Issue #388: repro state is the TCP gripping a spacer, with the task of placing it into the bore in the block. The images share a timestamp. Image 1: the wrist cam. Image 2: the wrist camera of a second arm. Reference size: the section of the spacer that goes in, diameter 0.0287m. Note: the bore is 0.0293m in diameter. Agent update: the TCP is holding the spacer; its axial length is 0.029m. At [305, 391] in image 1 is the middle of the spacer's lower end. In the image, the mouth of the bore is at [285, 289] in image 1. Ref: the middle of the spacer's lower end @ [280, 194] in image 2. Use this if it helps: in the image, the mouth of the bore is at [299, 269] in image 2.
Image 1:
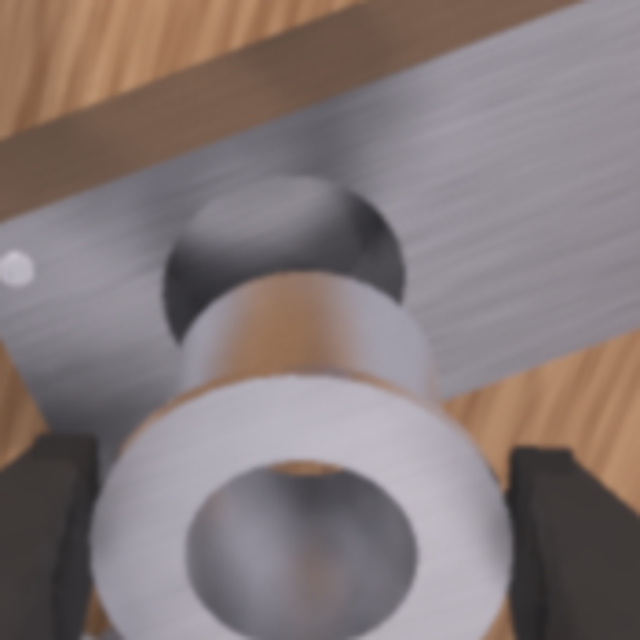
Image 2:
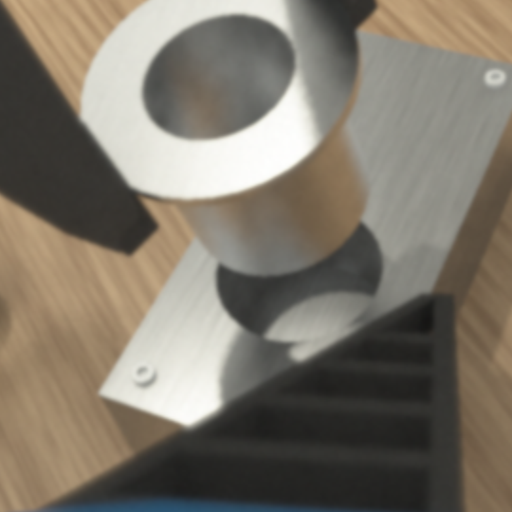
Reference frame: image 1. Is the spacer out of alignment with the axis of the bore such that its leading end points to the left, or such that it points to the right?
right
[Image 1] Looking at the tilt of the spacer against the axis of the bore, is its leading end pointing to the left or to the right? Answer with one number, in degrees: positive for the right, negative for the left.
9
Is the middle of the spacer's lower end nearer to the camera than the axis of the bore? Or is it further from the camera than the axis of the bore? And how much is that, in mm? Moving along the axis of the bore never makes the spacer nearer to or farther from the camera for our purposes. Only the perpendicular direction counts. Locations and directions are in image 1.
1 mm further
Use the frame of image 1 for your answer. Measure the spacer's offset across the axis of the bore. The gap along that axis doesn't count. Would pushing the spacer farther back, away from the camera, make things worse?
Yes
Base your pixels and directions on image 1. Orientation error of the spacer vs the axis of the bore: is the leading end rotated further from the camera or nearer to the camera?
further
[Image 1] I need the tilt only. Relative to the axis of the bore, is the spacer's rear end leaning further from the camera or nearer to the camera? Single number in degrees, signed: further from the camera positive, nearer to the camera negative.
-3
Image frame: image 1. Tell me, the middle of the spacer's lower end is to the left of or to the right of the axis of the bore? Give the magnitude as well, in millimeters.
1 mm left
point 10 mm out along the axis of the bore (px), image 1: [296, 331]
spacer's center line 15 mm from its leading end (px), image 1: [303, 469]
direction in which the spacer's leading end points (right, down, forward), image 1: [0.01, -0.49, 0.87]
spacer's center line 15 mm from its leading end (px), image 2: [251, 138]
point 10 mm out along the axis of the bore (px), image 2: [290, 234]
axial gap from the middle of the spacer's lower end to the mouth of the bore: 21 mm
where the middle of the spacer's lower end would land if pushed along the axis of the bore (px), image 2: [300, 274]
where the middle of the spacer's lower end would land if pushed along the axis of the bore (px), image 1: [279, 295]
